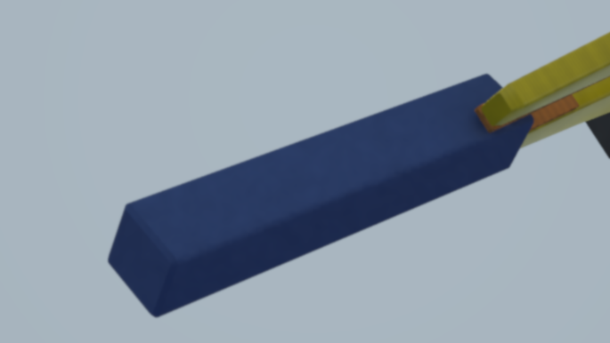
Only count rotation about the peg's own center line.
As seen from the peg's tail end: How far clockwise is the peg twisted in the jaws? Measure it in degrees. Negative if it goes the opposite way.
19
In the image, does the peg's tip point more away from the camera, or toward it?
toward
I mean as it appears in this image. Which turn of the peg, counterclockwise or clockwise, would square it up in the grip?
clockwise
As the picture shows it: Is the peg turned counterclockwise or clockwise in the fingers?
counterclockwise
